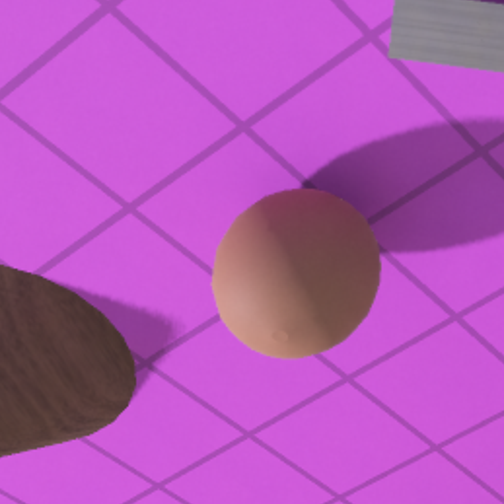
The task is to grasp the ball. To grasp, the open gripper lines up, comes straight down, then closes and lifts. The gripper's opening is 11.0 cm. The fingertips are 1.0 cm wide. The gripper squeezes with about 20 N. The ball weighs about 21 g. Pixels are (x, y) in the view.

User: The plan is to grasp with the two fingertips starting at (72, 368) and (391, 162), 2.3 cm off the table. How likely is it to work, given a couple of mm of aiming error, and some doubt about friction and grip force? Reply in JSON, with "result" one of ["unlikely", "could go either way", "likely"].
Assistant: {"result": "could go either way"}
